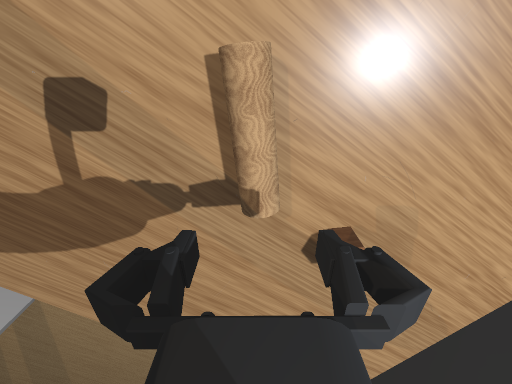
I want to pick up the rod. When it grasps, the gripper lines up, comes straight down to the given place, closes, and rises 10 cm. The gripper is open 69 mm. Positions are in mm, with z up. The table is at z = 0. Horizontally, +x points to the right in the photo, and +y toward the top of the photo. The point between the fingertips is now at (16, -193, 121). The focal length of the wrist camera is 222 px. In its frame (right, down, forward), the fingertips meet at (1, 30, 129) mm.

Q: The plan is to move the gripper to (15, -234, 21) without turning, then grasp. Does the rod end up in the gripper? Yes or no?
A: Yes
